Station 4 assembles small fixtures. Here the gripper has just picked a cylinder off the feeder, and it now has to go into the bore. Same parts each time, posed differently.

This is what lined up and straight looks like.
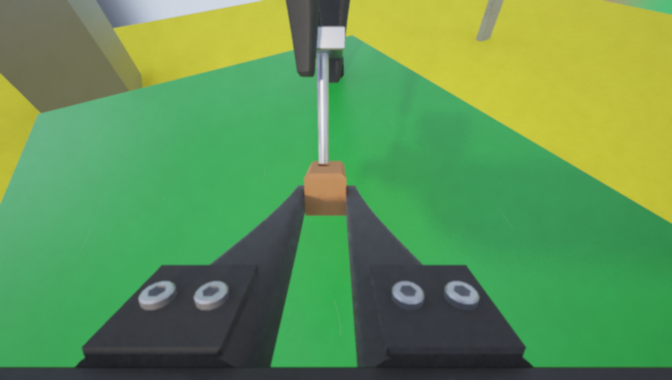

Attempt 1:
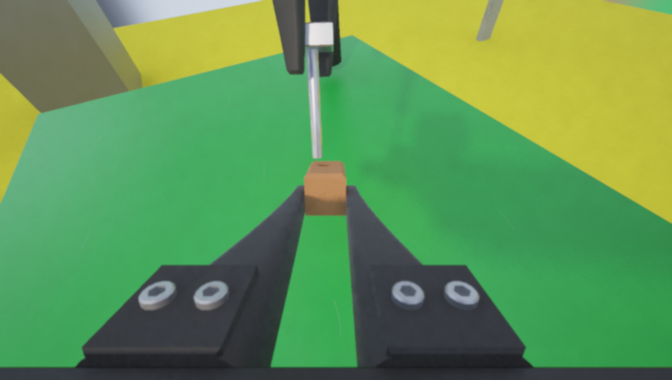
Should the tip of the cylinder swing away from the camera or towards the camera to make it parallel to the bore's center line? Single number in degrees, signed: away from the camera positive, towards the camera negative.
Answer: -4

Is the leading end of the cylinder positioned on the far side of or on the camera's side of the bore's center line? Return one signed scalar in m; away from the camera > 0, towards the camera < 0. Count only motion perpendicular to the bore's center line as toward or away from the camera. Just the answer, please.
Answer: 0.0034

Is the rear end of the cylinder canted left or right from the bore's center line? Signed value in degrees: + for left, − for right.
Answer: 2

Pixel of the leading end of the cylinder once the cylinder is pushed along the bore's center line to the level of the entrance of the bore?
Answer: [317, 163]

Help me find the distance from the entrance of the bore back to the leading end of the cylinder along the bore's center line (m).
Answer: 0.0027 m

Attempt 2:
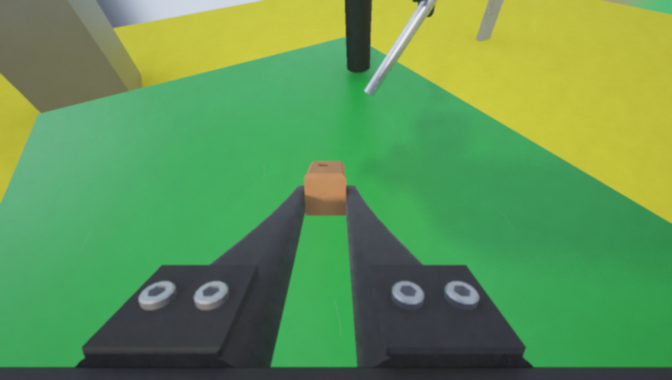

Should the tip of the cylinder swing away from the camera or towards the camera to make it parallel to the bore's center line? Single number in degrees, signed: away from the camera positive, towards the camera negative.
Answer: -14

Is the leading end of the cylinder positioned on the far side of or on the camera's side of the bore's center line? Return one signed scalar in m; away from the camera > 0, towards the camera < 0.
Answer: 0.0025

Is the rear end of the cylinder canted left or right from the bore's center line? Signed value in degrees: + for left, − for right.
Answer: -32

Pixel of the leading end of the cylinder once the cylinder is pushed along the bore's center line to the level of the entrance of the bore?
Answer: [366, 164]

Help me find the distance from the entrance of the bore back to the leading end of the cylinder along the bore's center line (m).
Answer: 0.0284 m

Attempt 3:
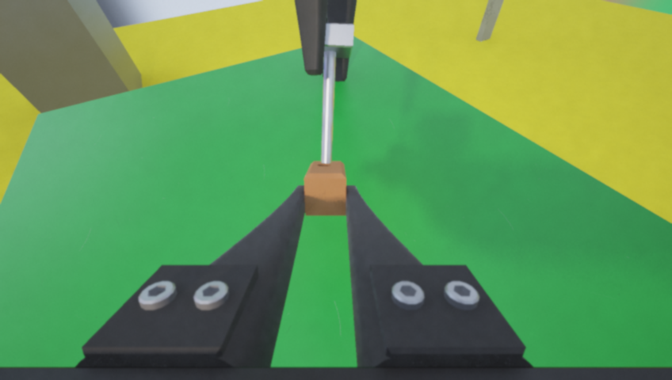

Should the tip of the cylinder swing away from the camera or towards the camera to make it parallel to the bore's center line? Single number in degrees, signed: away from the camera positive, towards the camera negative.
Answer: 3

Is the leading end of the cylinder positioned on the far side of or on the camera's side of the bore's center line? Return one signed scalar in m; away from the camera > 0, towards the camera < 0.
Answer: -0.0028

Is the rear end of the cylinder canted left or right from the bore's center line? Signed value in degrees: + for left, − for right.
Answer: -2

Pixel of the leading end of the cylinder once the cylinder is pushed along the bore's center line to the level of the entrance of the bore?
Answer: [326, 166]

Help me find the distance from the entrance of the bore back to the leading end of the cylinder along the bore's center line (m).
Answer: 0.0016 m

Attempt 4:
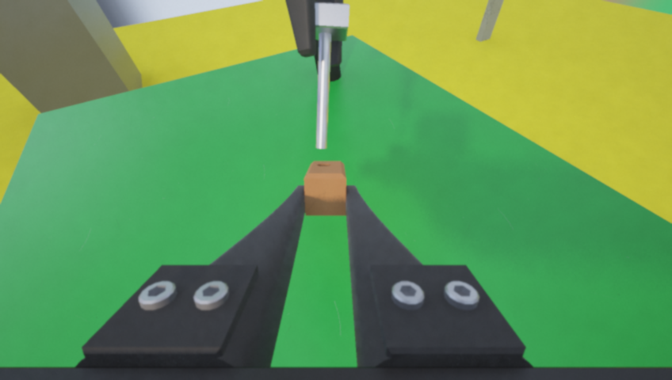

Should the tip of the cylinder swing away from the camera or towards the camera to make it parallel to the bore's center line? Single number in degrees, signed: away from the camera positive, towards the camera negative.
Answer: 1

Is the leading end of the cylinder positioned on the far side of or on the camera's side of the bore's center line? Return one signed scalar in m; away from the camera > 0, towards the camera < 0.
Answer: -0.0021

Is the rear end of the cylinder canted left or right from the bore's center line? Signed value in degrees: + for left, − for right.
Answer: -3

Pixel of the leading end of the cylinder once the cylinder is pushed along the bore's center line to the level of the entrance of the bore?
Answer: [321, 166]

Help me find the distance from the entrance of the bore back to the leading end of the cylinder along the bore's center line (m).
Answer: 0.0074 m

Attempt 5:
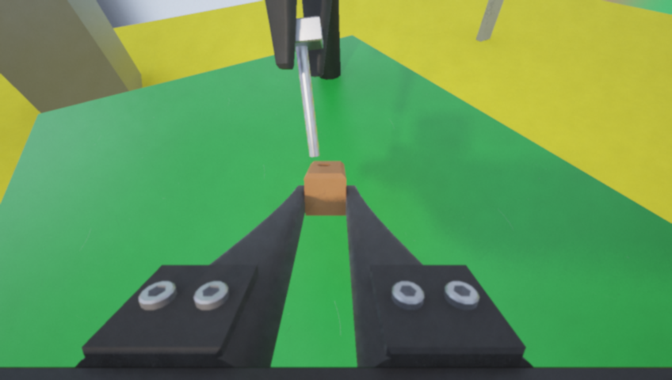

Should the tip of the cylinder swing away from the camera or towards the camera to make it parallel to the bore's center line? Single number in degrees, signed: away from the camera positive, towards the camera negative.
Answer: -1

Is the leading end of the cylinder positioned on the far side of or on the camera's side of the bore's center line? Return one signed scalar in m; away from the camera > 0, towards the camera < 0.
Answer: 0.0015

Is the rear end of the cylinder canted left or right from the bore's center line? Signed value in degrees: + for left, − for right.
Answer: 6

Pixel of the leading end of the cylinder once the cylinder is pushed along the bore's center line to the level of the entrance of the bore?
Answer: [314, 164]

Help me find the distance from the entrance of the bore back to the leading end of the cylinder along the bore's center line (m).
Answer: 0.0037 m

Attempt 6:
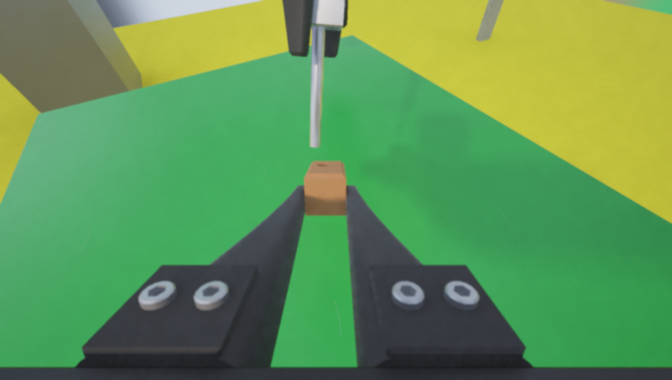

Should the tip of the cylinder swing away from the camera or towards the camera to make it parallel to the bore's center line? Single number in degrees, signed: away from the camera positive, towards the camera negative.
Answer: -11

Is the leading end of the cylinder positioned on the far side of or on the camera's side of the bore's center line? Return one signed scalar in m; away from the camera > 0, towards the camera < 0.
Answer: -0.0012

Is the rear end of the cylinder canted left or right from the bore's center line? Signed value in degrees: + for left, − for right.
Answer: -3

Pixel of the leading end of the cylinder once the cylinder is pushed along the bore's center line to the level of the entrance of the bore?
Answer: [315, 165]

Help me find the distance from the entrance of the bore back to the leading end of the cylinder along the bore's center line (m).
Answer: 0.0083 m

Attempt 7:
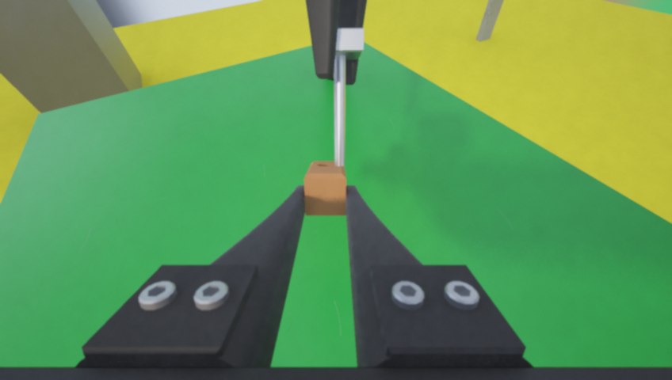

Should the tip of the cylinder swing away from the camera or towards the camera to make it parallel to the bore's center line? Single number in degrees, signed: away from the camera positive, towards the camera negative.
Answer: -1

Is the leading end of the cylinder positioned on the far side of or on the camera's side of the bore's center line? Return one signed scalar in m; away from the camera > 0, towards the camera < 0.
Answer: -0.0011

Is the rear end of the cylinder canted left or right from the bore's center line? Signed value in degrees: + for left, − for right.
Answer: 0

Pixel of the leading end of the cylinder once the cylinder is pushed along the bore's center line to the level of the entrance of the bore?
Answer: [339, 165]

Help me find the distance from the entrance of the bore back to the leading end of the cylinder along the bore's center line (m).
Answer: 0.0002 m
